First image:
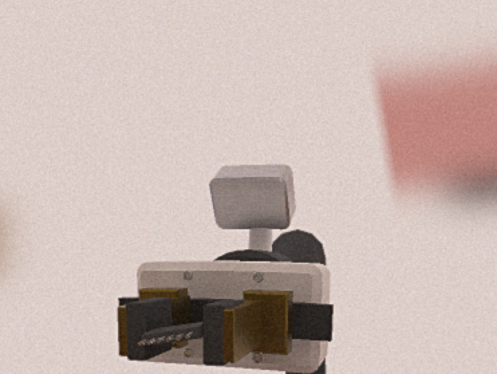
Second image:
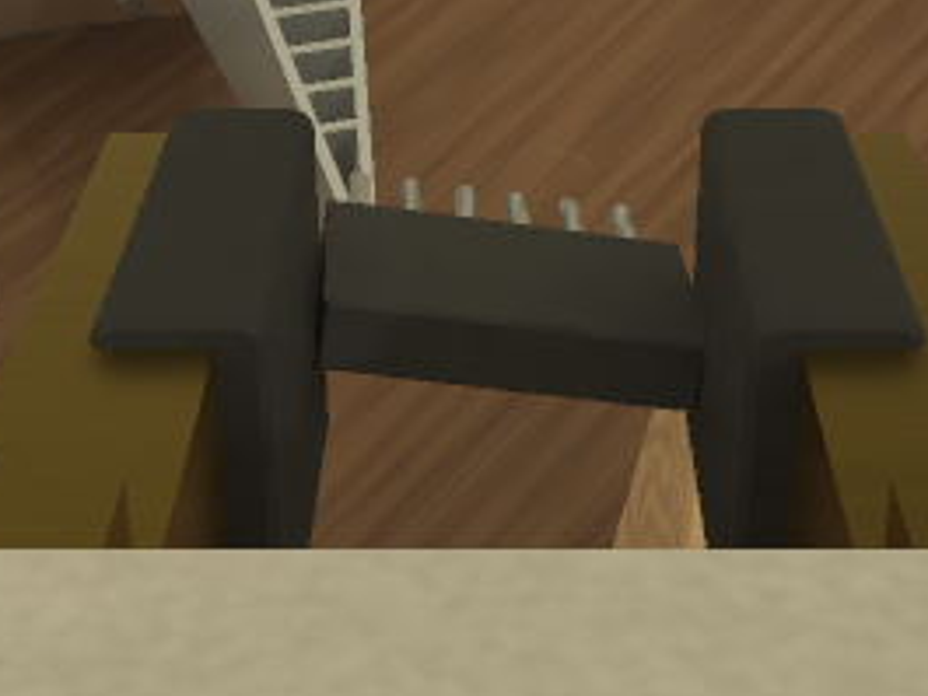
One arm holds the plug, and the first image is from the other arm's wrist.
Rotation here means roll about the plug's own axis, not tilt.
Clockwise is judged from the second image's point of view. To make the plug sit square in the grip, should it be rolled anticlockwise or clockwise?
anticlockwise
